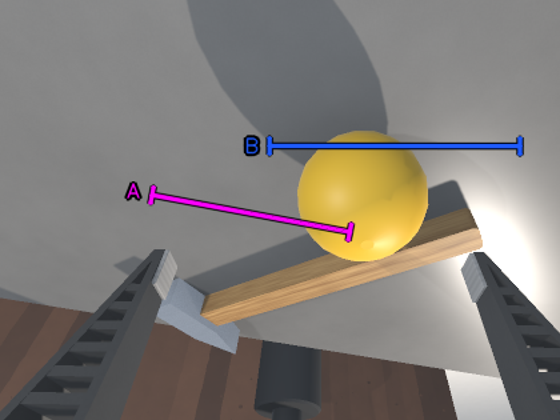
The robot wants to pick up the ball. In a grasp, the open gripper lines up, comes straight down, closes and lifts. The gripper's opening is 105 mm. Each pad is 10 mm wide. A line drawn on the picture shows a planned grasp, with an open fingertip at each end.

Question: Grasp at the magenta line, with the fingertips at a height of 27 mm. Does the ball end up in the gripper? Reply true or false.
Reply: false
